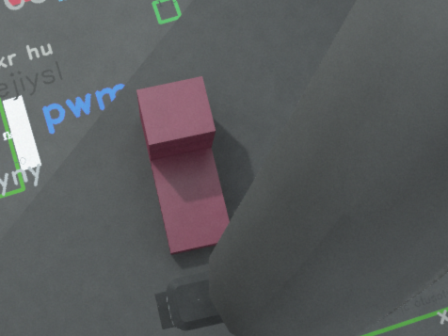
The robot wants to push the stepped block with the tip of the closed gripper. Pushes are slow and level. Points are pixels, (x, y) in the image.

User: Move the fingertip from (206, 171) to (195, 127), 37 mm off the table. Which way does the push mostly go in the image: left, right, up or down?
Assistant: up

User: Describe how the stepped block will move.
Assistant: It slides, and turns counterclockwise by about 10° (seen from above).
